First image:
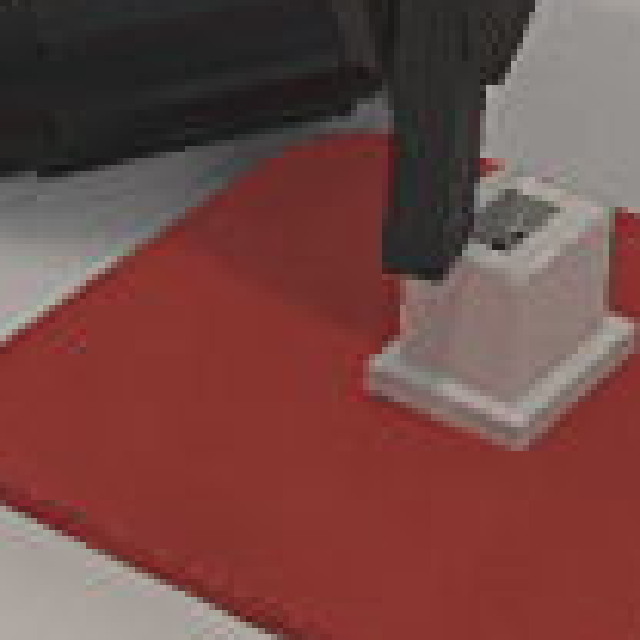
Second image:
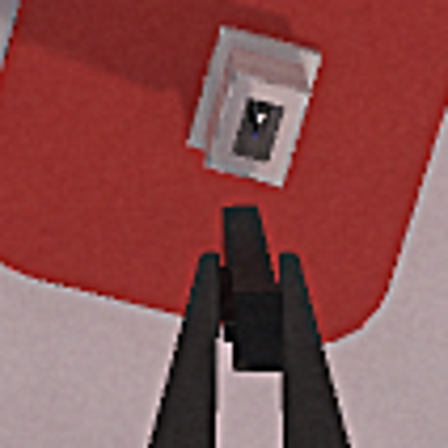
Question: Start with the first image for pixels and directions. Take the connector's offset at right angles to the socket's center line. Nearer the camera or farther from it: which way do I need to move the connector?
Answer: Farther from it.
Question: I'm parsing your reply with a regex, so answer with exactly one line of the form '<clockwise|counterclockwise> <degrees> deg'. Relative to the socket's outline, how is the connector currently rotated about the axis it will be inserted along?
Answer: counterclockwise 16 deg
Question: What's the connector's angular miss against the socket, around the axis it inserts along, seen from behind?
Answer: 16 degrees counterclockwise
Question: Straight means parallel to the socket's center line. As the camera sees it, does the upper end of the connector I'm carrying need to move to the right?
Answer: No
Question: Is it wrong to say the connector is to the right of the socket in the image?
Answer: Yes
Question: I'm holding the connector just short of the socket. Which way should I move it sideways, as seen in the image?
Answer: Right.
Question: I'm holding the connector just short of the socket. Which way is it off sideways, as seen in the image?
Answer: Left.
